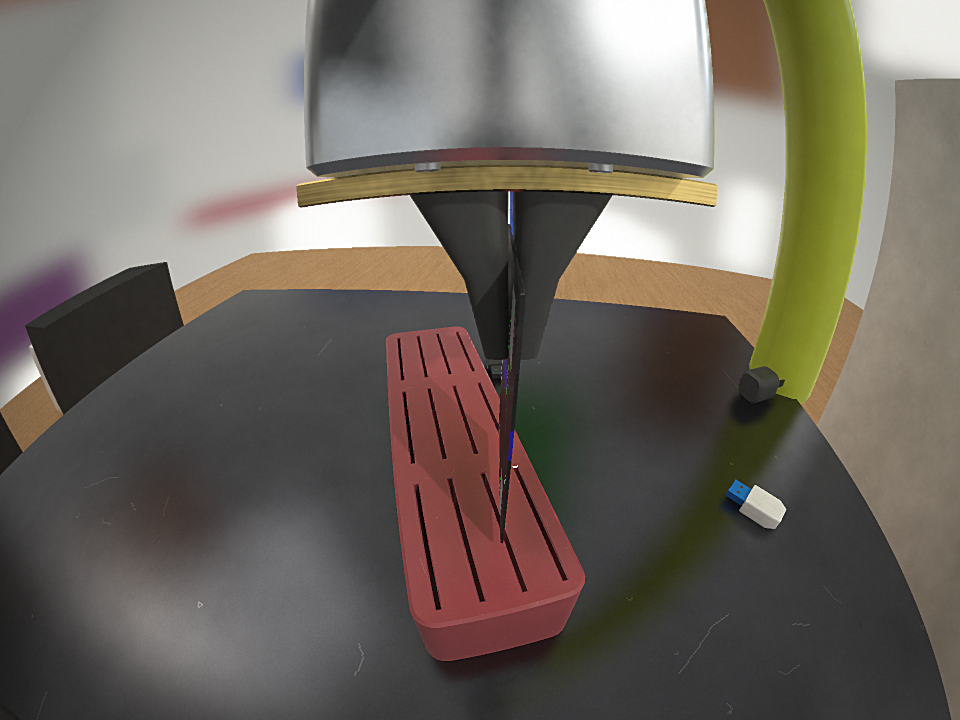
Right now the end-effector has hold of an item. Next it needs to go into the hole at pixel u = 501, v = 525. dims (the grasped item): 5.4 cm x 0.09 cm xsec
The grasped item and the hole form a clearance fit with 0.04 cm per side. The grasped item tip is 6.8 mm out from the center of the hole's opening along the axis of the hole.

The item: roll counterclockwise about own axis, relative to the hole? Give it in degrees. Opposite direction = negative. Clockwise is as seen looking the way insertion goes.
-15

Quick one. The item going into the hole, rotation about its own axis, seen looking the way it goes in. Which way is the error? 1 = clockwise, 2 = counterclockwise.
1

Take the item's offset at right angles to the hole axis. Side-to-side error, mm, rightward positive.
-1.1 mm

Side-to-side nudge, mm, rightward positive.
1.1 mm

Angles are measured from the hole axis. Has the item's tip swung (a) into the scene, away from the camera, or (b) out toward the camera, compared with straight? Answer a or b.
a

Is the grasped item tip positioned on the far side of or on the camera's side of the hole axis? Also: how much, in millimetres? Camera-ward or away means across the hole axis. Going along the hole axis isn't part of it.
far side, 16.0 mm

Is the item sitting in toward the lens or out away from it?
out

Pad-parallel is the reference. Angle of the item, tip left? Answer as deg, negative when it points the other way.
2

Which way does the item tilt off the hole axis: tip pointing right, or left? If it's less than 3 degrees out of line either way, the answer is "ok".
ok
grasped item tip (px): (500, 480)
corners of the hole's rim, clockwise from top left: (481, 474), (485, 473), (526, 588), (521, 589)
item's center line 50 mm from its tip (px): (507, 371)
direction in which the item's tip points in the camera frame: [-0.02, 0.83, 0.55]
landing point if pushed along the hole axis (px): (500, 492)
